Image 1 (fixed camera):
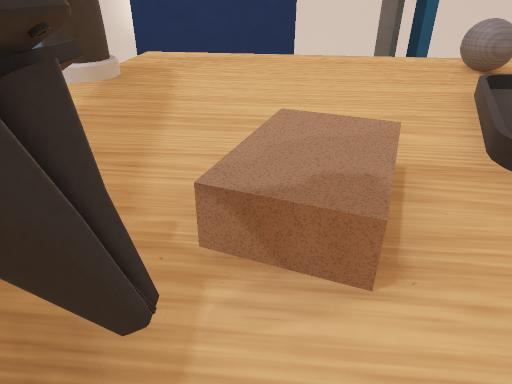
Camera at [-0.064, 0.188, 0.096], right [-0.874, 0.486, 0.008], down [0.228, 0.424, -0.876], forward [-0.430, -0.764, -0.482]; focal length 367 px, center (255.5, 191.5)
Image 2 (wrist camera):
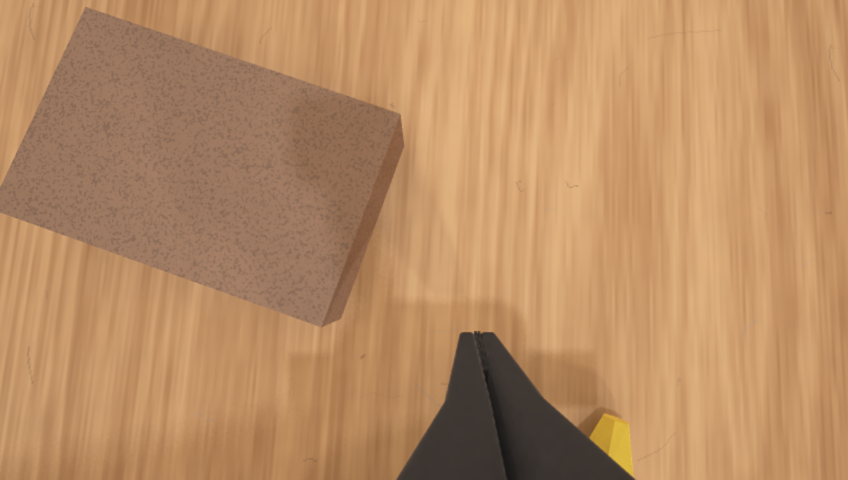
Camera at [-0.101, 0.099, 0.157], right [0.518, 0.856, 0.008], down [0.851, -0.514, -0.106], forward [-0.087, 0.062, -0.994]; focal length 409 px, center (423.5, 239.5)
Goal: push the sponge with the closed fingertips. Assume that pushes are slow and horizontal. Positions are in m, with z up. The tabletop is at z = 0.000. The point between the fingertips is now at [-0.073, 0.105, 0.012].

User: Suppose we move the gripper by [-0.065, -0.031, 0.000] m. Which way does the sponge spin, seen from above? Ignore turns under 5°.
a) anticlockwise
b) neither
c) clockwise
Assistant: b

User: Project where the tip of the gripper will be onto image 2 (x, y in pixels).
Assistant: [305, 228]

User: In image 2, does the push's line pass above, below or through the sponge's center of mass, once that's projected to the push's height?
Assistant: Through it
